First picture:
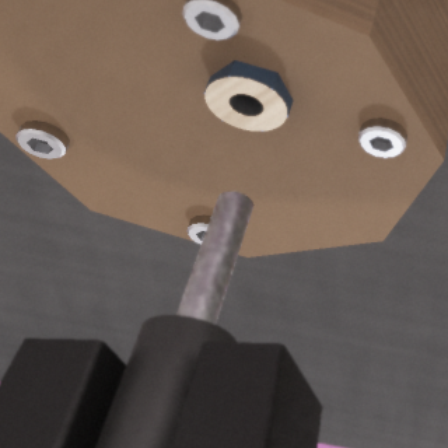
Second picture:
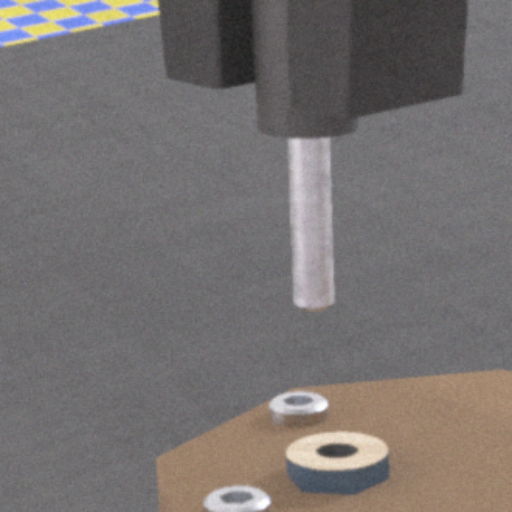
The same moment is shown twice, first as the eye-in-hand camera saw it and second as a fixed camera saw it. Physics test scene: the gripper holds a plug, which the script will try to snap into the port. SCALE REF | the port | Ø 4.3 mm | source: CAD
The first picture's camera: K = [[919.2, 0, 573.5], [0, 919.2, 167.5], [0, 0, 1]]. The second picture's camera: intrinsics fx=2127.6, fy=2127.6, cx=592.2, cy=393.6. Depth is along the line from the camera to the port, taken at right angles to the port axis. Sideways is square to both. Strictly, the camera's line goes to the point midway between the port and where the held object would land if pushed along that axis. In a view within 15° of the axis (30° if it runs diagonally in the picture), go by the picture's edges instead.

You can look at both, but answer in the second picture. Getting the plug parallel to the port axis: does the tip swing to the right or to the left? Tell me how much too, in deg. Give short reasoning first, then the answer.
Tip at [314, 307]
10 mm back along its center line: [310, 208]
If it were straight, that would be at [310, 208]
The difference has a component of 0.1 px to the left
At about 10.47 px/mm, that's 0.1 / 10.47 = 0.0 mm
Its back end leans asin(0.0 / 10) = 0° that way
Final answer: 0 deg
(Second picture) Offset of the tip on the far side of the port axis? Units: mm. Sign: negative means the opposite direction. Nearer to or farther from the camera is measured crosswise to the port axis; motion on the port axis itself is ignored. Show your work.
The second picture: tip at [314, 307], port at [337, 451]
The first picture: tip at [237, 197], port at [246, 105]
Let g be the gap along the axis, d the offset away from the second picture's camera, and s the offset to the right in the second picture
s ≈ -1.8 mm
In the second picture it looks 14.1 mm out along the axis: 0.93 g + 0.37 d = 14.1
In the first picture it looks 2.4 mm across the axis (right is positive): 0.98 d - 0.21 s = 2.4
Solving: g = 14.3 mm, d = 2.1 mm
Final answer: 2.1
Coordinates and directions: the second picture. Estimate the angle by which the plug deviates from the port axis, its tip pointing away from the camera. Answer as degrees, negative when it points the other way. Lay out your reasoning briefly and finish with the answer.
If it were straight, the plug would be seen about 72° from end-on
It's seen about 72° from end-on
Its back end leans 72 - 72 = 0°
Final answer: 0
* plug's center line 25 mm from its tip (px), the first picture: [168, 401]
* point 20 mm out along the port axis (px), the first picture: [199, 237]
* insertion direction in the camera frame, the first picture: [0.04, -0.79, 0.62]
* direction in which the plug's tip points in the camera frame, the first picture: [0.05, -0.78, 0.62]
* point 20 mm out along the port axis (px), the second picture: [331, 257]
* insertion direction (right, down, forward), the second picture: [-0.01, 0.94, 0.34]
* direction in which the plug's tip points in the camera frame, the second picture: [-0.01, 0.94, 0.35]
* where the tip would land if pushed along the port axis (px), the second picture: [318, 443]
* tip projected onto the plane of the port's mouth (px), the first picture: [268, 105]
